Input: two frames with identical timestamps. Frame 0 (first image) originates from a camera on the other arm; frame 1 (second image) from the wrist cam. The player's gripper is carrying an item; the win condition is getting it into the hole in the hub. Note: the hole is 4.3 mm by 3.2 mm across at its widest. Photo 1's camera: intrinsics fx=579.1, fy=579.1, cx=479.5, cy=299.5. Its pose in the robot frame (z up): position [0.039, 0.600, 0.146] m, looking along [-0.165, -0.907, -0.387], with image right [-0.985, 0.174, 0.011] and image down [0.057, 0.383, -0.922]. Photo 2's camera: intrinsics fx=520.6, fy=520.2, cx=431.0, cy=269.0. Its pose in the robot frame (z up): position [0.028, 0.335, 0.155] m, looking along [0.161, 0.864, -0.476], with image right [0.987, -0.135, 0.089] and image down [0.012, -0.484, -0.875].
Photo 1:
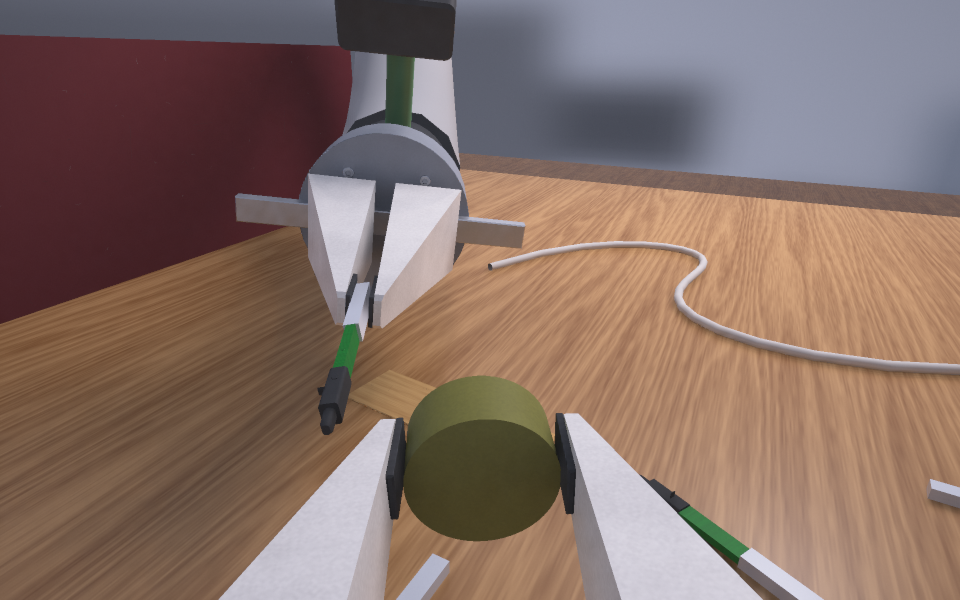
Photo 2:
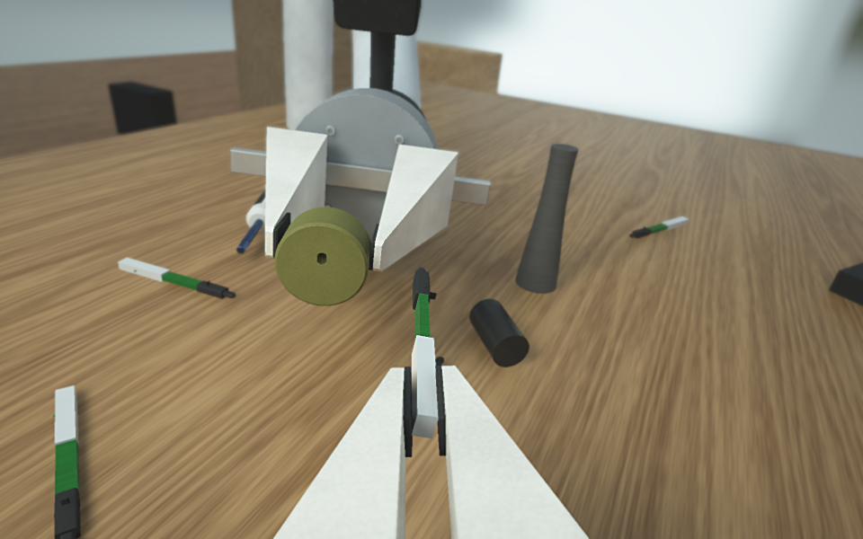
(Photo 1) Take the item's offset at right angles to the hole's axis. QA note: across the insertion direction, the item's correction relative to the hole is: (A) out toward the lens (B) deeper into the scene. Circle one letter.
A

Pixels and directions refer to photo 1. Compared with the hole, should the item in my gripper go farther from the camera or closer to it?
It should go closer to the camera.

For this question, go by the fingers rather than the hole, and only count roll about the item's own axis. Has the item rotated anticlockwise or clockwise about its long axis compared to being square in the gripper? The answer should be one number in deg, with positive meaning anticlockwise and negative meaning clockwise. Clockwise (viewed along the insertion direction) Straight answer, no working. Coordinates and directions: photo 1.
-14.2

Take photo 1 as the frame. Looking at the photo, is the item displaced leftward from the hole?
Yes

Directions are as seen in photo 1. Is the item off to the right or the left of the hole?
It's off to the left.

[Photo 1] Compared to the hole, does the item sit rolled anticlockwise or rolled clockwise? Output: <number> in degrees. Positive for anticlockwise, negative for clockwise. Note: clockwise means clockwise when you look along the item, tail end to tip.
-5.5

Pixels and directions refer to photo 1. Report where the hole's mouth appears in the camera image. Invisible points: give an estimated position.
[476, 422]

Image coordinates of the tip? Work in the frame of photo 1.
[325, 430]

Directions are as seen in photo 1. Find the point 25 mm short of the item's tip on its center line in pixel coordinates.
[342, 369]

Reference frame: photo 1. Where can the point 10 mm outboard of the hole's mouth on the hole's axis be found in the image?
[474, 396]

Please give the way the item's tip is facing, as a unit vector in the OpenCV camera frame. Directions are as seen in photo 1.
[0.07, 0.43, -0.90]

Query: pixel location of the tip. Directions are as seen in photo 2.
[420, 270]

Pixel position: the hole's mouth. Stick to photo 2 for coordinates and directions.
[322, 259]

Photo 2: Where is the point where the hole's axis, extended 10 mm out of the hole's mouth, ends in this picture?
[317, 272]

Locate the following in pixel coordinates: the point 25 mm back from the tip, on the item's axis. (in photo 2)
[421, 308]

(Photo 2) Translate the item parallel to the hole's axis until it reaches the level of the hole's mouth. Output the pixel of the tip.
[420, 269]

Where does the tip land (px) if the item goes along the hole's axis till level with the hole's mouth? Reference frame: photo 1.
[325, 432]
